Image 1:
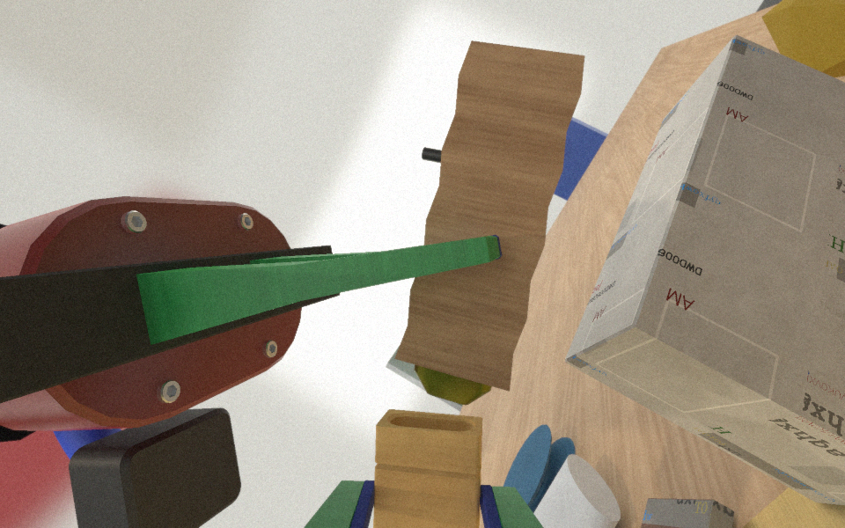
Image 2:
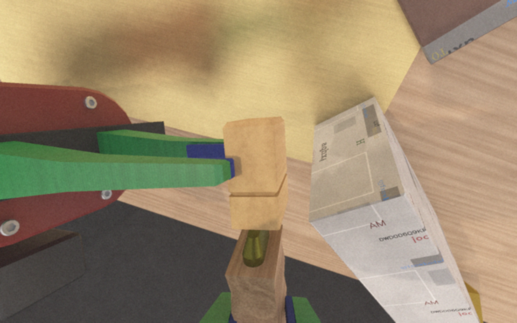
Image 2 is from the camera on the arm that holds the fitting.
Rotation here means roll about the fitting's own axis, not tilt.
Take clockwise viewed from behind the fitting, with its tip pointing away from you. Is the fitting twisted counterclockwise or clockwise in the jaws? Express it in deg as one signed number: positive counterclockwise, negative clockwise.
7
